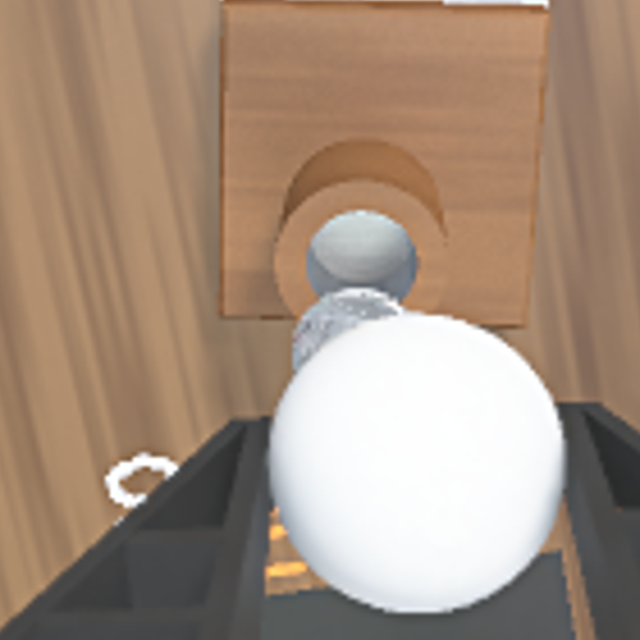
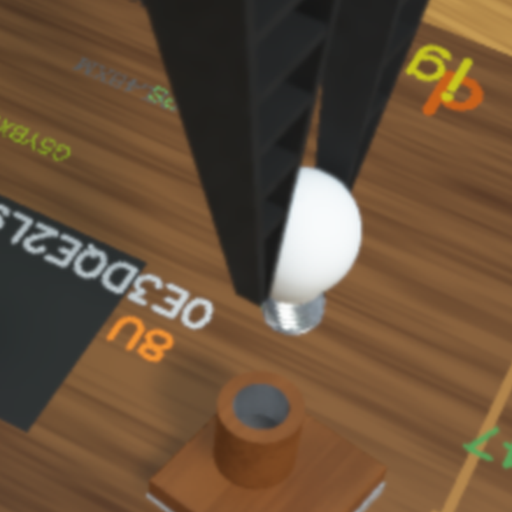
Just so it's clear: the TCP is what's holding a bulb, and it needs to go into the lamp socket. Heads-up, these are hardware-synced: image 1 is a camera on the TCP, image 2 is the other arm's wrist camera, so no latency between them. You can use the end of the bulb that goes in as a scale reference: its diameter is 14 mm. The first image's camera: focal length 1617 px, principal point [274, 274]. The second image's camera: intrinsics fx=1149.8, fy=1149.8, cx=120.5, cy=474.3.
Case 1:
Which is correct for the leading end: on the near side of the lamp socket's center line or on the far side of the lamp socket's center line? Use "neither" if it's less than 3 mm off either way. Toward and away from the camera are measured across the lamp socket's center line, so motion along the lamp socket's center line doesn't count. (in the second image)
neither
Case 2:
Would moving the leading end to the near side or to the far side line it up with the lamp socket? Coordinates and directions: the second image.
far side
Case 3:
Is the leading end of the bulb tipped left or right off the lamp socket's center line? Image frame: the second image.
right
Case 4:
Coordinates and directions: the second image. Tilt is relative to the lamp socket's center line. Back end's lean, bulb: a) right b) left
b
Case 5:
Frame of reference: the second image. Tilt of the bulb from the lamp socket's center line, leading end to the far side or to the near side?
far side
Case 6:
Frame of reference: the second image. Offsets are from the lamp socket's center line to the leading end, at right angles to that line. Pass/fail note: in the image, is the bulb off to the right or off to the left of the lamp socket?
Off to the right
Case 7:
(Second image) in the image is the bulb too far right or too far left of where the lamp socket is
too far right
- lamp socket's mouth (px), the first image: [361, 264]
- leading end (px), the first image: [354, 348]
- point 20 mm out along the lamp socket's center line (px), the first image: [360, 318]
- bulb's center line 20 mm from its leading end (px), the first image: [392, 419]
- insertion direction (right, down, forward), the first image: [0.06, -0.32, 0.95]
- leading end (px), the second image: [292, 309]
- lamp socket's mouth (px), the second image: [261, 406]
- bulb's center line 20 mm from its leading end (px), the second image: [294, 260]
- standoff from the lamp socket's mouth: 40.8 mm
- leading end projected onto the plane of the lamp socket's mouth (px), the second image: [275, 413]
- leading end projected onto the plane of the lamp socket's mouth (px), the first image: [358, 233]
